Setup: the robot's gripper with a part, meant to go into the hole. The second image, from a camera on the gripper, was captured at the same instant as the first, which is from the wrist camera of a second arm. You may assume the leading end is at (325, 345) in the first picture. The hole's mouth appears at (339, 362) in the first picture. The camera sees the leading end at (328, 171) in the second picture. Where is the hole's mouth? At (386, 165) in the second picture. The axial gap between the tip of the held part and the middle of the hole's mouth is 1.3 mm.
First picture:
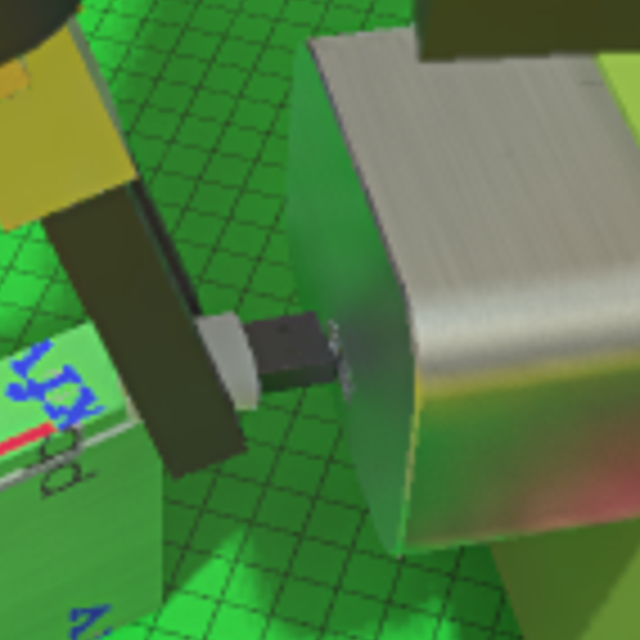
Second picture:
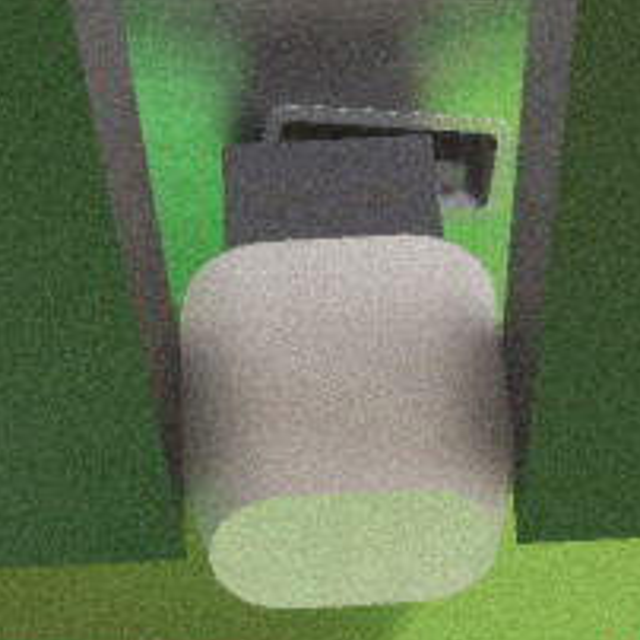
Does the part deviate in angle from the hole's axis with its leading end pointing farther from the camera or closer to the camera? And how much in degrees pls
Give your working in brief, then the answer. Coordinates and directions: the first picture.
If it were straight, the part would be seen about 78° from end-on
It's seen about 79° from end-on
Its tail end leans 79 - 78 = 1° farther from the camera, so its leading end points closer to the camera
Answer: 1° closer
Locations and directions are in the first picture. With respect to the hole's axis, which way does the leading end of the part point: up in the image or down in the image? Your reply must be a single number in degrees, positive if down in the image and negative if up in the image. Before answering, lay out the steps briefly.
Leading end at (325, 345)
10 mm back along its center line: (259, 357)
If it were straight, that would be at (259, 355)
The difference has a component of 2.2 px down in the image
At about 6.8 px/mm, that's 2.2 / 6.8 = 0.3 mm
Its tail end leans asin(0.3 / 10) = 2° that way, so its leading end points up in the image
Answer: -2
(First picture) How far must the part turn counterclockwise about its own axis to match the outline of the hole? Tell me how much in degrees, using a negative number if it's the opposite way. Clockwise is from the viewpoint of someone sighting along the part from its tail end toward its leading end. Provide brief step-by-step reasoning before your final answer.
Across its leading end, its midline runs from (325, 333) to (325, 357)
Matched to the hole, that would run from (325, 335) to (325, 356)
So it's rolled about 7° counterclockwise
Answer: -7
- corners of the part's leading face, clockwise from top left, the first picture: (315, 309), (336, 359), (336, 382), (315, 332)
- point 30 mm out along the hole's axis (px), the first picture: (138, 390)
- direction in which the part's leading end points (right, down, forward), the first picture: [0.98, -0.17, 0.12]
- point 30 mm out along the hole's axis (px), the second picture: (413, 516)
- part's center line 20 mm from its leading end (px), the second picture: (344, 403)
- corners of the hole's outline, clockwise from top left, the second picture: (280, 119), (499, 133), (486, 209), (275, 197)
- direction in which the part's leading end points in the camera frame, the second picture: [-0.06, -0.78, 0.62]
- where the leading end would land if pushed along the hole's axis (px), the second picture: (328, 158)
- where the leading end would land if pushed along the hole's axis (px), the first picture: (334, 344)
